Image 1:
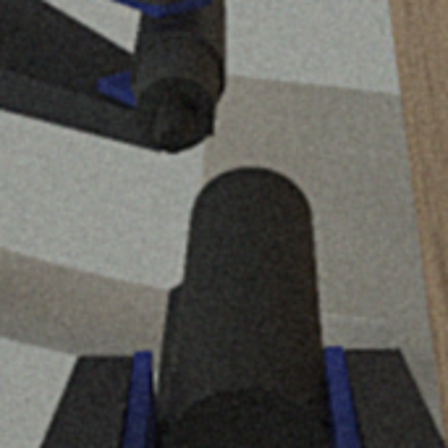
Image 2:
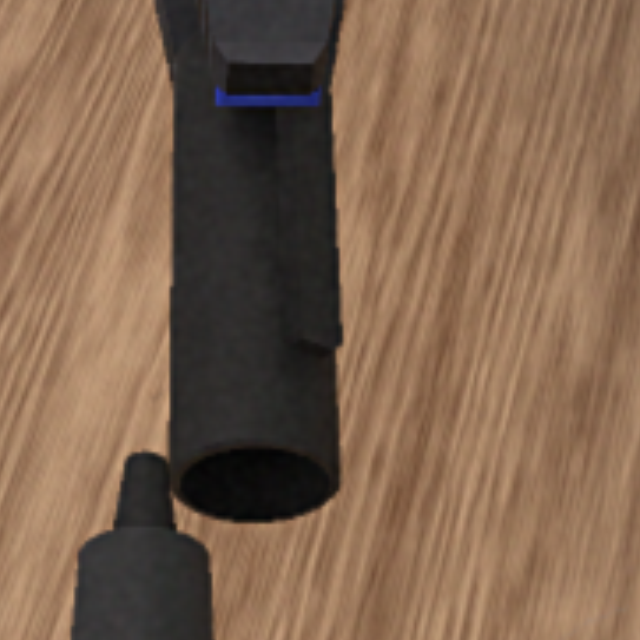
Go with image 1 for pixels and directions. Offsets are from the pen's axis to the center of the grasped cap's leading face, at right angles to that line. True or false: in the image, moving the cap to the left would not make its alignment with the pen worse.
True

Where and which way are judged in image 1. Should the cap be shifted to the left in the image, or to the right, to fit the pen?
It should be shifted to the left.

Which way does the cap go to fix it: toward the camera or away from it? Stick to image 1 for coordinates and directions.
Toward the camera, 8.2 mm.

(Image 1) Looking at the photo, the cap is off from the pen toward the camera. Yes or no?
No

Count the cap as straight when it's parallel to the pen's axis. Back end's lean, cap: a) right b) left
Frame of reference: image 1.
b

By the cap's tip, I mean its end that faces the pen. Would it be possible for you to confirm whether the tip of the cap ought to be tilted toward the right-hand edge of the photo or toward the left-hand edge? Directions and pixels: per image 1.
It ought to be tilted toward the left-hand edge.

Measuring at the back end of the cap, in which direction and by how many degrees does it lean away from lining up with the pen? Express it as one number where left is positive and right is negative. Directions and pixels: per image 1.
+2°
